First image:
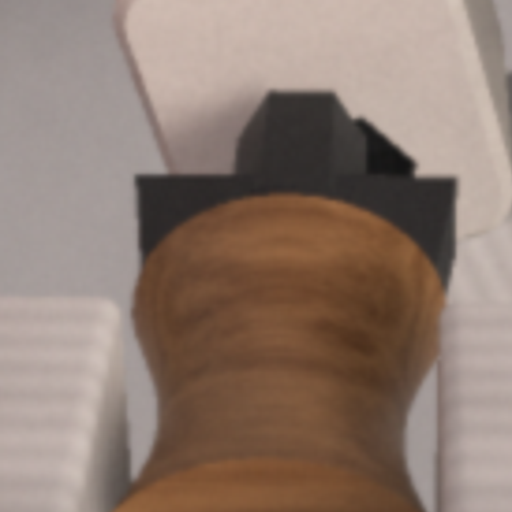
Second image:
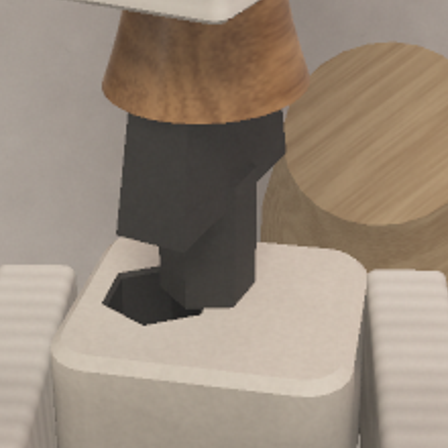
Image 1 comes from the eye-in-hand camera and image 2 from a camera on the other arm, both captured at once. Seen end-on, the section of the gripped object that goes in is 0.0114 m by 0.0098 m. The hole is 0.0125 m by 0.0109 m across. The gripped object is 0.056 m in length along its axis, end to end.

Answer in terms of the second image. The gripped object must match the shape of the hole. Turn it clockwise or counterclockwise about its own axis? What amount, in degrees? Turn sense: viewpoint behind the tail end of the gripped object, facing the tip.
Counterclockwise, 15°
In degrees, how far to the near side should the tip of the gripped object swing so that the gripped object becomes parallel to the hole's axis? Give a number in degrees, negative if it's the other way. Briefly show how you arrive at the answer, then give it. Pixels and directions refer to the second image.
If it were straight, the gripped object would be seen about 58° from end-on
It's seen about 57° from end-on
Its tail end leans 58 - 57 = 1° to the near side, so its tip points to the far side
So: 1
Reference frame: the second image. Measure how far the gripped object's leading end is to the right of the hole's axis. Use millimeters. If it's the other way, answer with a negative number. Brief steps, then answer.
Tip at (208, 286), hole at (158, 293)
Gap along the axis ≈ 0.2 mm
Pushed straight in, it lands at (208, 288)
Its miss has a component of 49.5 px right
Scale that way ≈ 8.46 px/mm
Offset = 49.5 / 8.46 = 5.9 mm
So: 5.9
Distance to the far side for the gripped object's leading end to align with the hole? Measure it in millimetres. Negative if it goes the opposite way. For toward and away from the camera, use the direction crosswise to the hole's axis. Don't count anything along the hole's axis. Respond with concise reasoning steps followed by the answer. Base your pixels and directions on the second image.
The second image: tip at (208, 286), hole at (158, 293)
The first image: tip at (302, 135), hole at (343, 179)
Let g be the gap along the axis, d the offset away from the second image's camera, and s the offset to the right in the second image
s ≈ 5.9 mm
In the second image it looks 0.5 mm out along the axis: 0.84 g + 0.54 d - 0.01 s = 0.5
In the first image it looks -3.8 mm across the axis (right is positive): -0.85 d - 0.53 s = -3.8
Solving: g = 0.2 mm, d = 0.8 mm
So: -0.8
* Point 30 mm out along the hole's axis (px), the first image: (331, 393)
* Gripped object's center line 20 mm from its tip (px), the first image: (292, 266)
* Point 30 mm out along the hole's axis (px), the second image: (152, 54)
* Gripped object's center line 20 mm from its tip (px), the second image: (207, 134)
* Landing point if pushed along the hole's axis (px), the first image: (302, 134)
